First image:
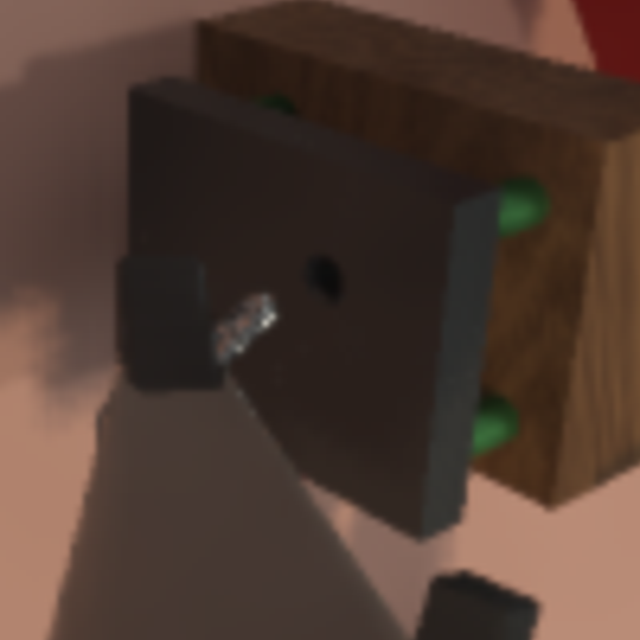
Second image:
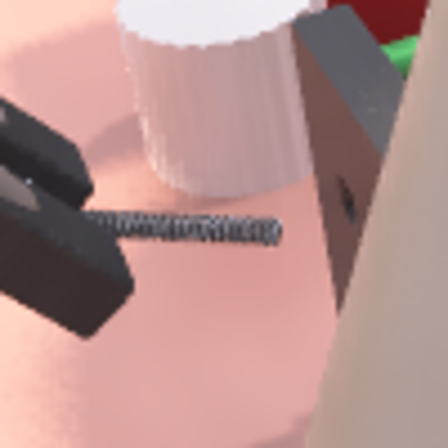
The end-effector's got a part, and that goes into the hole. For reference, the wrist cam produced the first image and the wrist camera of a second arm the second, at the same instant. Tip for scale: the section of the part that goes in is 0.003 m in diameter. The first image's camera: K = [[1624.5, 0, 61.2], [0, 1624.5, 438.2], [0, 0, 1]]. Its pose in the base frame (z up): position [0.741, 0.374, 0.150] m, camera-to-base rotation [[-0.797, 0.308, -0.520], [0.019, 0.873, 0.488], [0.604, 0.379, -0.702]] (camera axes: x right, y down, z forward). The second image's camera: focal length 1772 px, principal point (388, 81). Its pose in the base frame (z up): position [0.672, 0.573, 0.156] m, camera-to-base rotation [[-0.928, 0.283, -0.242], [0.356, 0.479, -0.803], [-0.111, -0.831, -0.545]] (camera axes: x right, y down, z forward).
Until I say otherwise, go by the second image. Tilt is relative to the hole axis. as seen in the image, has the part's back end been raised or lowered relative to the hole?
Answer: it's been raised.

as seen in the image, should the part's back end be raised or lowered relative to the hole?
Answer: it should be lowered.

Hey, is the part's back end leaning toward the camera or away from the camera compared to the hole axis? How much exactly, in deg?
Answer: toward, 16°
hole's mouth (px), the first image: (323, 280)
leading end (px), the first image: (261, 307)
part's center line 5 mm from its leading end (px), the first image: (240, 328)
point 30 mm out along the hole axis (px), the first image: (74, 370)
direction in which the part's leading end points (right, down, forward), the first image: [0.48, -0.44, 0.76]
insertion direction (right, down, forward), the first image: [0.80, -0.31, 0.52]
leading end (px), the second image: (277, 232)
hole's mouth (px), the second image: (347, 200)
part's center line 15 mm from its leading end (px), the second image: (131, 225)
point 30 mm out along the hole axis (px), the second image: (52, 295)
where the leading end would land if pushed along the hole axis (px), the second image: (350, 209)
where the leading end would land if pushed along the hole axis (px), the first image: (319, 286)
